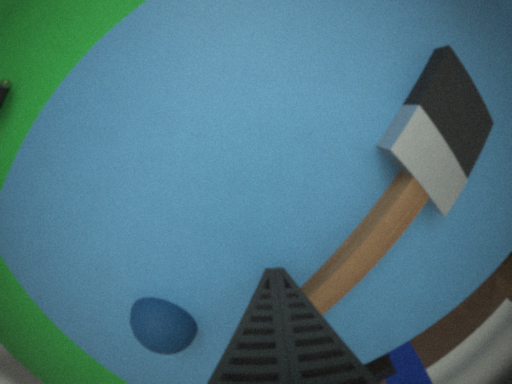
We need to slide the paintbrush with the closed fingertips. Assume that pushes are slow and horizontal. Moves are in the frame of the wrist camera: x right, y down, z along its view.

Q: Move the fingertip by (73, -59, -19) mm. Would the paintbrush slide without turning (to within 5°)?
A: Yes

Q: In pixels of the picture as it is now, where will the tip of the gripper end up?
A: (418, 160)

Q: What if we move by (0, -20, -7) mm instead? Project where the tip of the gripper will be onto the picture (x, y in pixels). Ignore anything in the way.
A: (276, 242)
